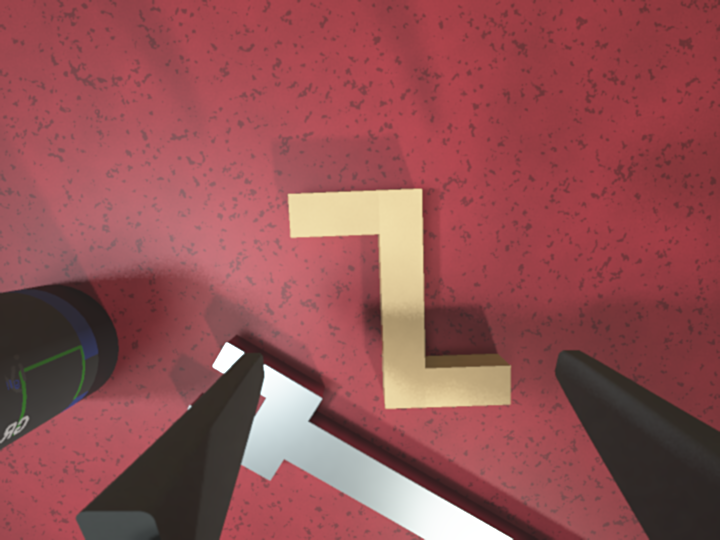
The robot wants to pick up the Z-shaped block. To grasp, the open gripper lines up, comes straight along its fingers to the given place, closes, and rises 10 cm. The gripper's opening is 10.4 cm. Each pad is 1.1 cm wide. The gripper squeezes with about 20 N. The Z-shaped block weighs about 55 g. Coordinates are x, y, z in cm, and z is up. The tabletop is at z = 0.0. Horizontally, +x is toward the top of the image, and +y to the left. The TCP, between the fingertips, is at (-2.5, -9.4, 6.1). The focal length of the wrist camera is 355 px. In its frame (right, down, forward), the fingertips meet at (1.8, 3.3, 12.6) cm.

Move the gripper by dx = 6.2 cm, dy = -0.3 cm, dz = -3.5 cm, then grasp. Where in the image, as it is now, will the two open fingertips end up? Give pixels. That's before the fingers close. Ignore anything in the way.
(289, 197) and (529, 194)

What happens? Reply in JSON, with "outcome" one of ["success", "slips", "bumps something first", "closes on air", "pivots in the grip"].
{"outcome": "closes on air"}
